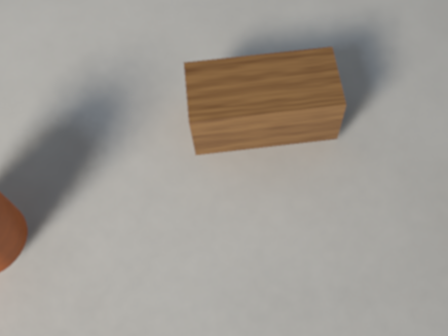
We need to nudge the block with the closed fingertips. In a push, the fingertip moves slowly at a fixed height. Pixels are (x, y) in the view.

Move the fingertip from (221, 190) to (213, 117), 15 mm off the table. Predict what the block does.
It slides, and turns clockwise by about 25° (seen from above).
